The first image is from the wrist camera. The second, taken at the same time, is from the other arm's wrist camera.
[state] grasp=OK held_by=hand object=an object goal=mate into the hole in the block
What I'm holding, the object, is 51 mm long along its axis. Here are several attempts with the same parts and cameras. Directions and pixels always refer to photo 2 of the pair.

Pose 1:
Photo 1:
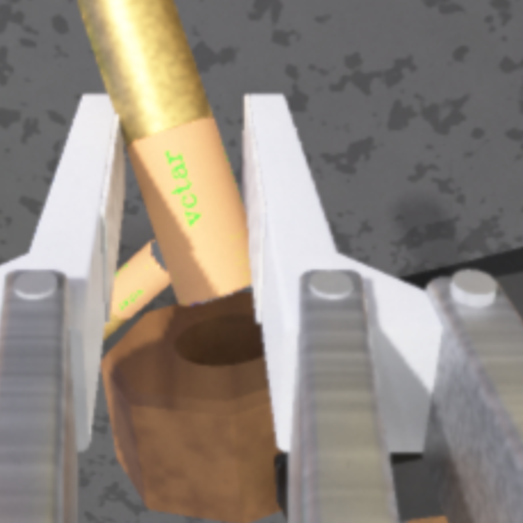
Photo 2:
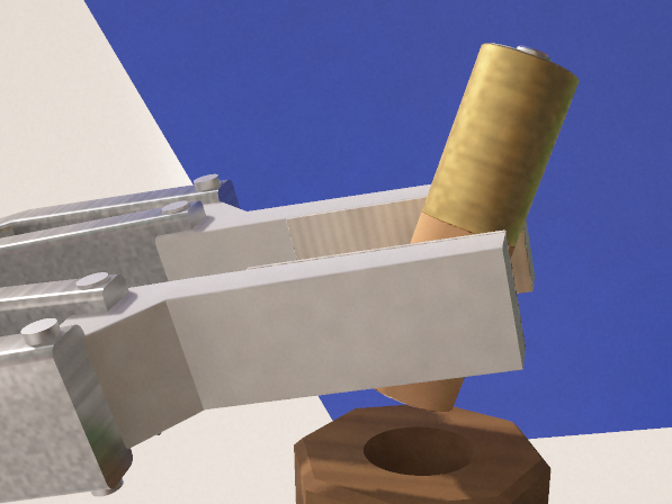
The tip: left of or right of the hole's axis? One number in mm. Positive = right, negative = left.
-2.1

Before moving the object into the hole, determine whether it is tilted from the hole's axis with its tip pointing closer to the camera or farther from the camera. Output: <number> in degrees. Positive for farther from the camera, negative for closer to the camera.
-9.1

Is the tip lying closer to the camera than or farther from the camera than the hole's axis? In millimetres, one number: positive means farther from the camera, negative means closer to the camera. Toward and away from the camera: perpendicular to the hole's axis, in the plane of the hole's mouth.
0.0

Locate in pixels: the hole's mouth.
(419, 450)

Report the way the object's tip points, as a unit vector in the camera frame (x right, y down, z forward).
[-0.34, 0.91, 0.23]

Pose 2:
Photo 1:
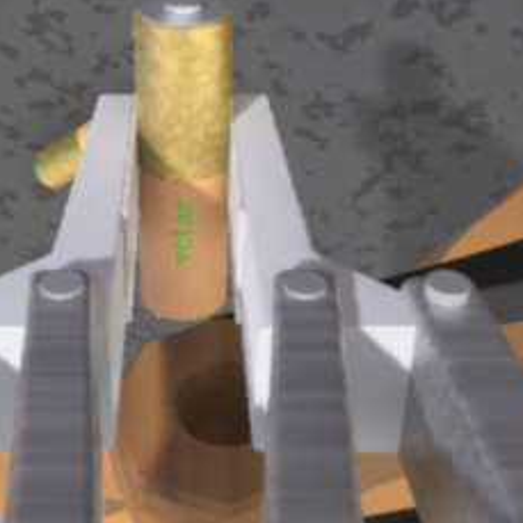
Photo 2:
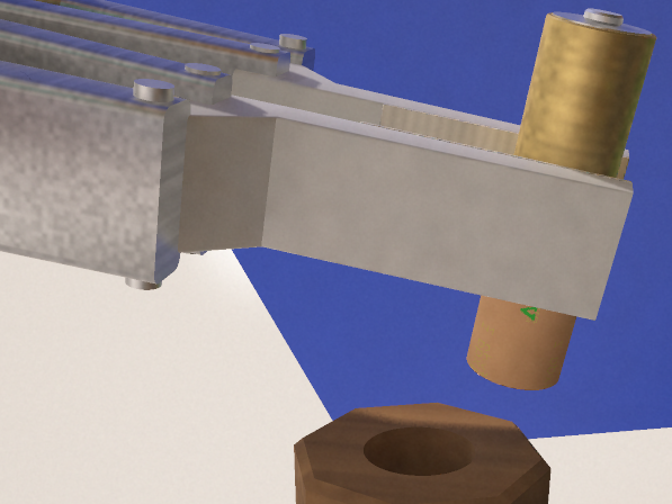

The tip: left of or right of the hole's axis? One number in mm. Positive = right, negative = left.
13.5

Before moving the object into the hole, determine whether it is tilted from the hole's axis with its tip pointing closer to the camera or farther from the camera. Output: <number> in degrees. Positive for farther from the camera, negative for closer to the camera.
4.5

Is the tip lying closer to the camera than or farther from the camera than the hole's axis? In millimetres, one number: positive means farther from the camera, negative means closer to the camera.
5.1

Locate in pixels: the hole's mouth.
(419, 450)

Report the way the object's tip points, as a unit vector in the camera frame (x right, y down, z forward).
[-0.17, 0.87, 0.46]

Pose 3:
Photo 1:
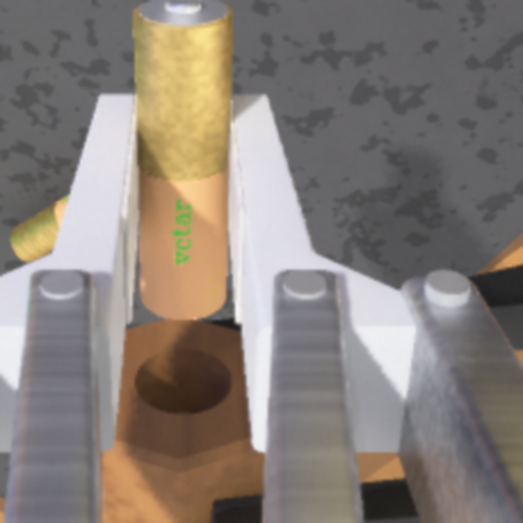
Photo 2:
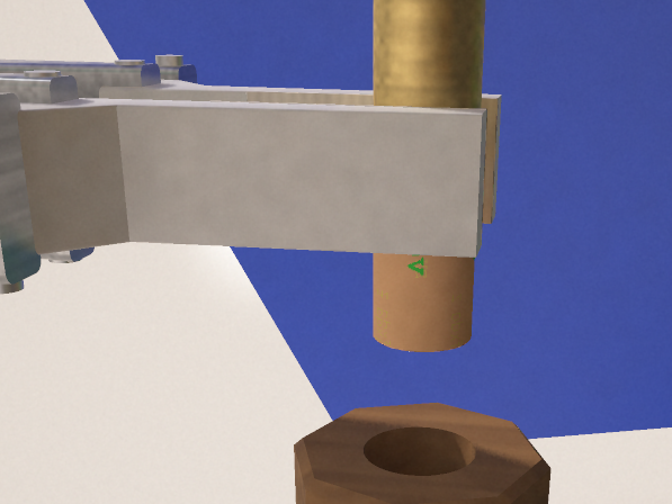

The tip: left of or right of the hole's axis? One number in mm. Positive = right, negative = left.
0.0

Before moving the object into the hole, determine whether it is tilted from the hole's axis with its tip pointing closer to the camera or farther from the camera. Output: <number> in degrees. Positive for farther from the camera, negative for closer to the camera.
0.0

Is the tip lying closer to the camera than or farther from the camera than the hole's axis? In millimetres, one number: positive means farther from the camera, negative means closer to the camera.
0.0

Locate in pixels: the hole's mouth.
(419, 450)

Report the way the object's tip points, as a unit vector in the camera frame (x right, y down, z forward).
[-0.01, 0.92, 0.39]

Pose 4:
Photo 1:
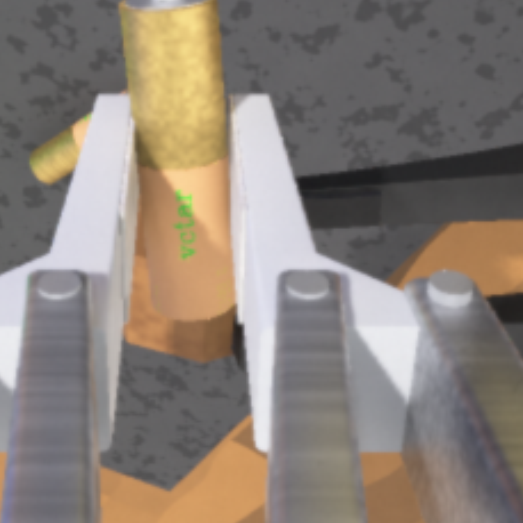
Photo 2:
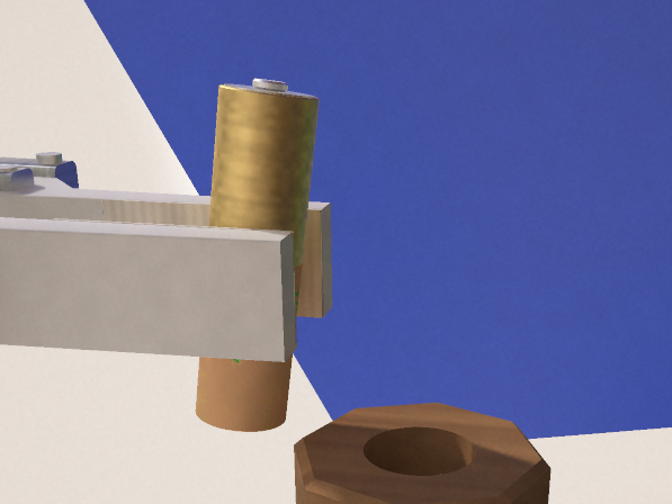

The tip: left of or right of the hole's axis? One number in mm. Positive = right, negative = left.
-27.7

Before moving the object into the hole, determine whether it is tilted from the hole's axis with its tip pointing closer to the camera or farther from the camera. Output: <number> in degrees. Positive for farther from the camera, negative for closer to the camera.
-2.9

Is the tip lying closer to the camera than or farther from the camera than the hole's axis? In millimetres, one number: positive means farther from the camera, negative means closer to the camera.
9.9

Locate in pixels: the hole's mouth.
(419, 450)

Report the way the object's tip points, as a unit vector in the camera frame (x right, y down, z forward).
[-0.13, 0.94, 0.33]

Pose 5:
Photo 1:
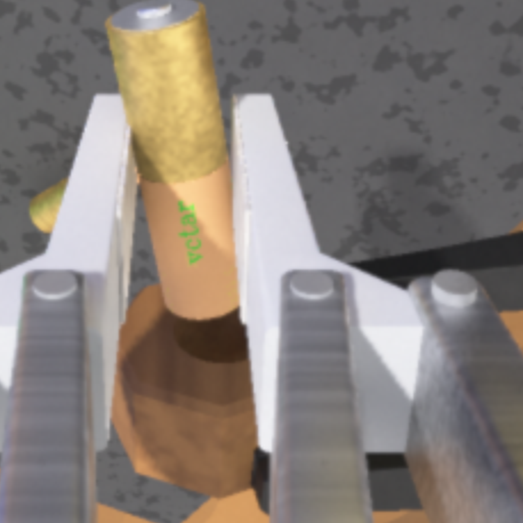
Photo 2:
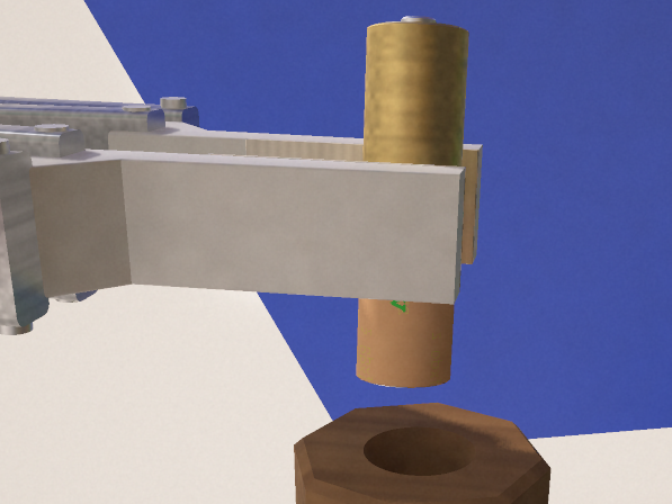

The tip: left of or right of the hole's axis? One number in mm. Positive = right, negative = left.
-2.7

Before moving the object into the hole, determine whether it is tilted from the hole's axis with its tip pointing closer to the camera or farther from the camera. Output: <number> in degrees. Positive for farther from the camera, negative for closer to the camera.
-9.1

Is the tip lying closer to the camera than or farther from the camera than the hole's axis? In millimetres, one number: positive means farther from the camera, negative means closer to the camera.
3.4

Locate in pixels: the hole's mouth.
(419, 450)

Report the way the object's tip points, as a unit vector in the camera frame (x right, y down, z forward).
[-0.04, 0.97, 0.24]
